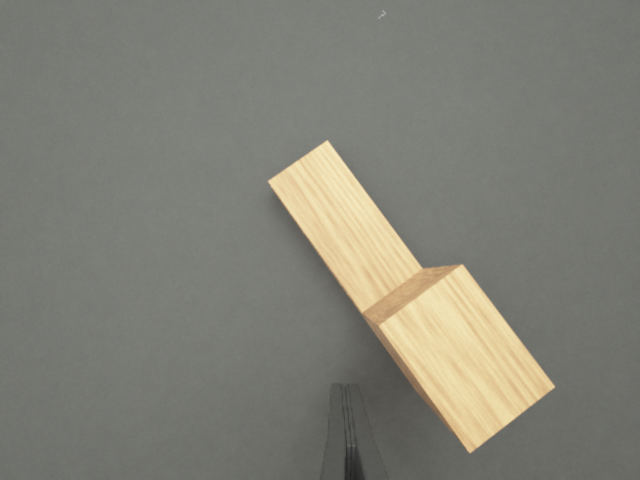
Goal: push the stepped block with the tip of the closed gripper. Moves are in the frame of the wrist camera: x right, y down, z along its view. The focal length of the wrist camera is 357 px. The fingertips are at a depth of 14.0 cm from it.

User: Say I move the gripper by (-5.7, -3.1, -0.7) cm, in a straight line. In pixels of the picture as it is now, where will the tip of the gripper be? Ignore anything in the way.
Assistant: (190, 326)

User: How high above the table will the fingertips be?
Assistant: 2.9 cm

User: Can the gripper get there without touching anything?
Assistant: Yes
